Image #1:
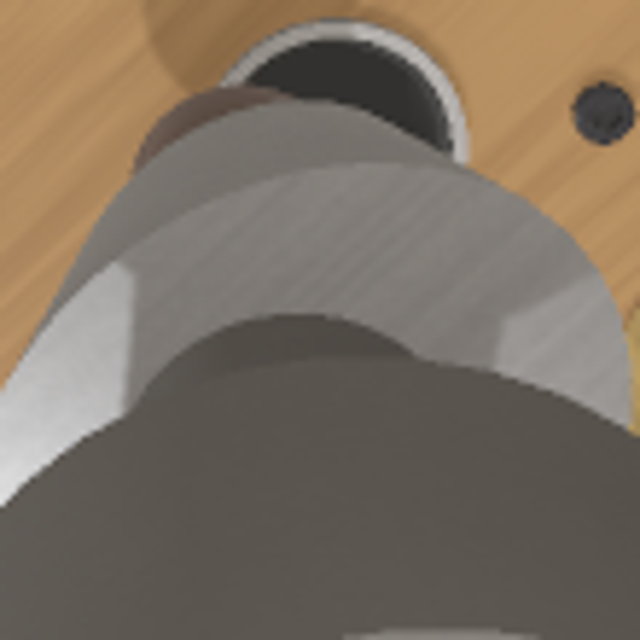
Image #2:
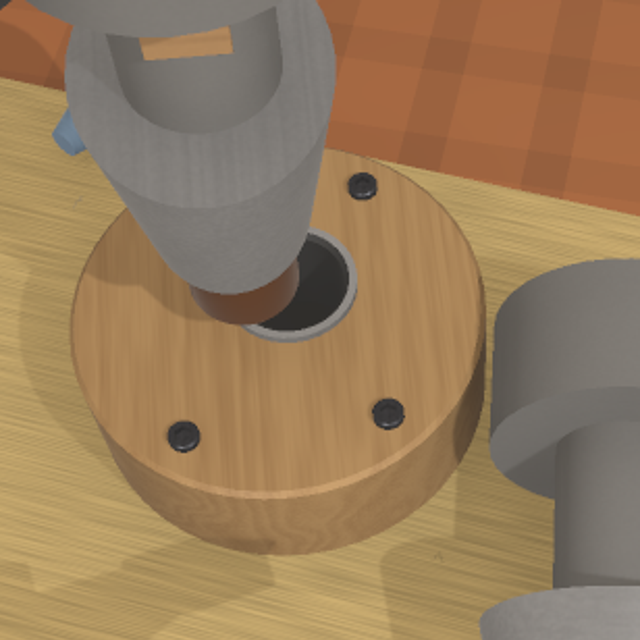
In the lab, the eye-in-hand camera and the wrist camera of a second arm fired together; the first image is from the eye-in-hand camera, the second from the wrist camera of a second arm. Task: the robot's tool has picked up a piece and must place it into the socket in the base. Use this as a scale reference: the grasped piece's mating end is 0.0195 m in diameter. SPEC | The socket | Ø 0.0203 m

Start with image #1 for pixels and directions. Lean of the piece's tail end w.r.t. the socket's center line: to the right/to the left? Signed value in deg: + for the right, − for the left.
-1
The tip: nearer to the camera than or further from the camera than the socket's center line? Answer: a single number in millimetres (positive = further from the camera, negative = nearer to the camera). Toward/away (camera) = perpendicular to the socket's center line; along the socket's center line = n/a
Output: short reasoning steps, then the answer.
Image #1: tip at (238, 185), socket at (334, 152)
Image #2: tip at (244, 280), socket at (289, 280)
Let g be the gap along the axis, d the offset away from image #1's camera, and s the offset to the right in image #1
s ≈ -9.3 mm
In image #1 it looks -0.4 mm out along the axis: 0.3 g + 0.95 d + 0.07 s = -0.4
In image #2 it looks 1.5 mm out along the axis: 0.56 g - 0.44 d + 0.7 s = 1.5
Solving: g = 11.6 mm, d = -3.4 mm
=> -3.4
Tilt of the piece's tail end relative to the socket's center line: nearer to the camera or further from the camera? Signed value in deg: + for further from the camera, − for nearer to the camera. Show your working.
If it were straight, the piece would be seen about 17° from end-on
It's seen about 20° from end-on
Its tail end leans 20 - 17 = 3° further from the camera, so its tip points nearer to the camera
=> 3
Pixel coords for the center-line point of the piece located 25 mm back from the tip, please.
(258, 291)
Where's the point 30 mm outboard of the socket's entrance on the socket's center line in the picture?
(375, 254)
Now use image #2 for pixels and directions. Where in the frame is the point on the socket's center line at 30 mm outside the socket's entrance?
(269, 180)
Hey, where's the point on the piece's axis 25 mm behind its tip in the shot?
(227, 198)
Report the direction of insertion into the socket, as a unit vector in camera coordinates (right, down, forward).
[0.01, 0.43, 0.90]
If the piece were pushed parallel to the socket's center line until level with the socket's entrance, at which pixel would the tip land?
(253, 315)
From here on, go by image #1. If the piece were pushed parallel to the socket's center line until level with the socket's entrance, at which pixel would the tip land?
(229, 150)
